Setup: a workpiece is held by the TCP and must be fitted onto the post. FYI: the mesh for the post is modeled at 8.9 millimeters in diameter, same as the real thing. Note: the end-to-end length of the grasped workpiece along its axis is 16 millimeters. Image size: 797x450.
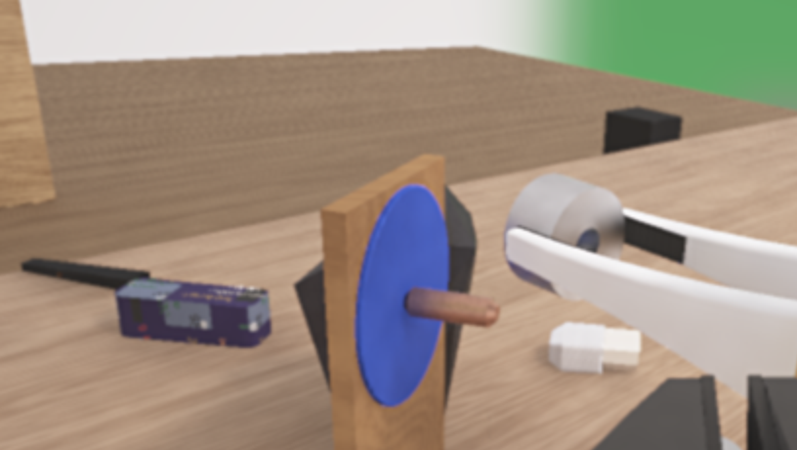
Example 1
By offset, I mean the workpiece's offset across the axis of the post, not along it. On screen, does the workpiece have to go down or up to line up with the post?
Down
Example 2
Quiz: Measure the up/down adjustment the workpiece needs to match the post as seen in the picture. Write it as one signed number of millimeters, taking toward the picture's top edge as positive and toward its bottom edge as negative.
-26 mm
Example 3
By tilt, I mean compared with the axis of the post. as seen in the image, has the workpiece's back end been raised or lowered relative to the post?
it's been lowered.
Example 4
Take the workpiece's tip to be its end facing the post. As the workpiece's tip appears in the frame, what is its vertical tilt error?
Tip tilted up
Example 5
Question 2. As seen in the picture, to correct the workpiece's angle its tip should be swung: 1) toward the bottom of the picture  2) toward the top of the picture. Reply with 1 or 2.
1
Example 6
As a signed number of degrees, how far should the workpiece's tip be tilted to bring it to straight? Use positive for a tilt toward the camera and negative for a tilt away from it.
+28°
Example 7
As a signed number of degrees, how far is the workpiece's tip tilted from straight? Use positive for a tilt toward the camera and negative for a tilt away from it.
-28°
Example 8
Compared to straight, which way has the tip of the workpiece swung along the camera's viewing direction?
Away from the camera
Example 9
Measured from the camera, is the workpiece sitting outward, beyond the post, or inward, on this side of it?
Inward
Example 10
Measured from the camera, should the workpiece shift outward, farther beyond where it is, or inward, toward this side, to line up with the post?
Outward
